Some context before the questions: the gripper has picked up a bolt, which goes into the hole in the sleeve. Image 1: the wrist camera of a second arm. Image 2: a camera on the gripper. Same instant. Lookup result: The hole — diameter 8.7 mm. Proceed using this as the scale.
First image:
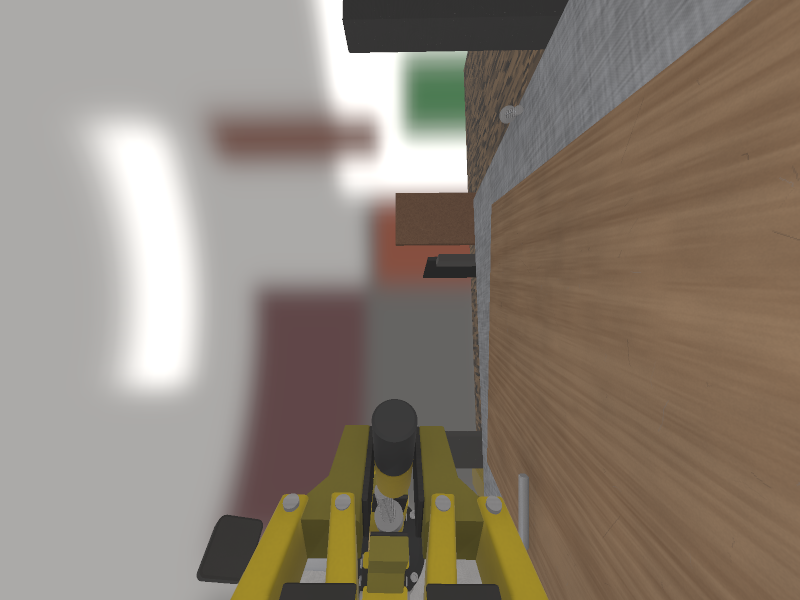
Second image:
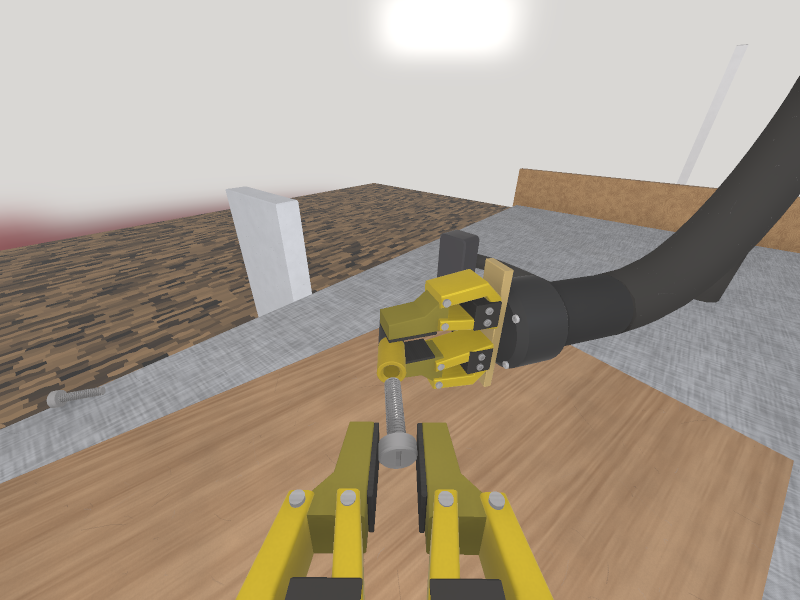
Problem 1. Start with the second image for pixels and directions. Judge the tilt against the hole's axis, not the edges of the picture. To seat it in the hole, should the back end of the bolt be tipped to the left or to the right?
left

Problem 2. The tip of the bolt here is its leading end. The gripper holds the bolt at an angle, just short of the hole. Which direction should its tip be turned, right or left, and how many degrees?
Right, 3 degrees

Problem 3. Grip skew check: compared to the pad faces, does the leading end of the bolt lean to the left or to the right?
Left

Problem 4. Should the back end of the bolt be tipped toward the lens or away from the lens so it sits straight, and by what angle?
Toward the lens, 5°

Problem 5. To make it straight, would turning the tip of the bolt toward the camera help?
No

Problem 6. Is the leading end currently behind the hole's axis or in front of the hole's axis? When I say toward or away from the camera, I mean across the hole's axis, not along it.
In front

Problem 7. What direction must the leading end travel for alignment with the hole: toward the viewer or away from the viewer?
Away
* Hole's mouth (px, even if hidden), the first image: (393, 478)
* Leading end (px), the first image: (382, 489)
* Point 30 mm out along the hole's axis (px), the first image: (393, 501)
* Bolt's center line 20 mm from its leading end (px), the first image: (386, 506)
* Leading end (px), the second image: (392, 382)
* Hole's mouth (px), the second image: (391, 373)
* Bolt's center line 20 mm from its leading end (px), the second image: (395, 418)
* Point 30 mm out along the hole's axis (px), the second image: (391, 420)
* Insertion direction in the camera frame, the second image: [-0.03, -0.47, 0.88]
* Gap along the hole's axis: 12.2 mm
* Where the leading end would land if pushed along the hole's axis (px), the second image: (392, 366)
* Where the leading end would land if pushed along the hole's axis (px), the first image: (381, 479)
